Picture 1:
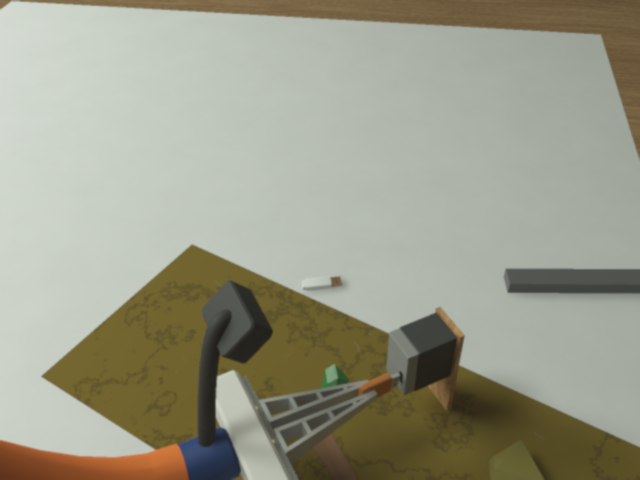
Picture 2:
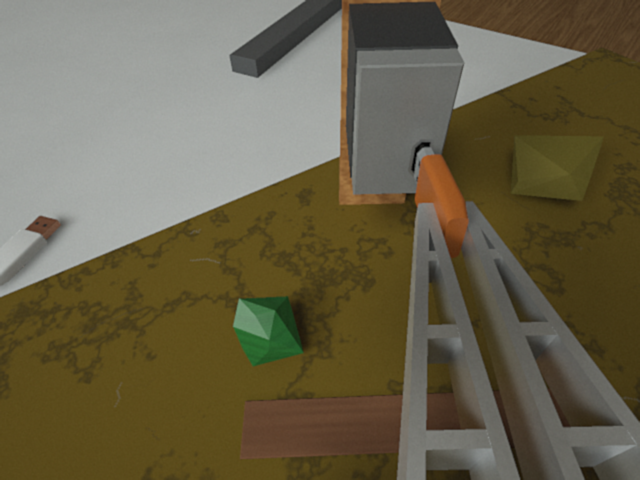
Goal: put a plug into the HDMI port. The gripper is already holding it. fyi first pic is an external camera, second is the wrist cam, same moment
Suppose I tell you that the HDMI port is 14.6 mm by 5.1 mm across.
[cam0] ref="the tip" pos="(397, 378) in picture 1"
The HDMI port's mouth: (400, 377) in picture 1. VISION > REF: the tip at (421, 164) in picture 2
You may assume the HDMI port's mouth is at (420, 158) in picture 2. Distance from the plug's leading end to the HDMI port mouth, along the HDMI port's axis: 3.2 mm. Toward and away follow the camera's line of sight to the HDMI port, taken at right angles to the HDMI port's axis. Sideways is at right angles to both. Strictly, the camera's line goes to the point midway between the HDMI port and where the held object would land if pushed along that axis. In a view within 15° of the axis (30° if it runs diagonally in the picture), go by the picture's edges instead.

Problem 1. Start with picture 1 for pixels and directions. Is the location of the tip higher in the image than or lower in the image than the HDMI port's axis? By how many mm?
0.0 mm
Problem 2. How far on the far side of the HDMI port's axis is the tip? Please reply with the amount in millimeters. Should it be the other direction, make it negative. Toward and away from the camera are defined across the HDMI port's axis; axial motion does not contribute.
0.0
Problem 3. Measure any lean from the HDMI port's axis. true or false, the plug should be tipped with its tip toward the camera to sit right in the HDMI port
true
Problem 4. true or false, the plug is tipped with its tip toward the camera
false
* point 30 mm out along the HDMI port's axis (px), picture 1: (370, 390)
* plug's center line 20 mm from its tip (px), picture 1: (378, 386)
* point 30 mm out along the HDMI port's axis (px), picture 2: (436, 218)
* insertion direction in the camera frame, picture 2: [-0.01, -0.75, 0.66]
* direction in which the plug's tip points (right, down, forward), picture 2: [-0.07, -0.69, 0.72]
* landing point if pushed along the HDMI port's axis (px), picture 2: (420, 158)
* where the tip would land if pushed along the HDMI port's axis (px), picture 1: (400, 377)
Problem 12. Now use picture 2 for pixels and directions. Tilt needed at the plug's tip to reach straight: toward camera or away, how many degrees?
Toward, 3.6°
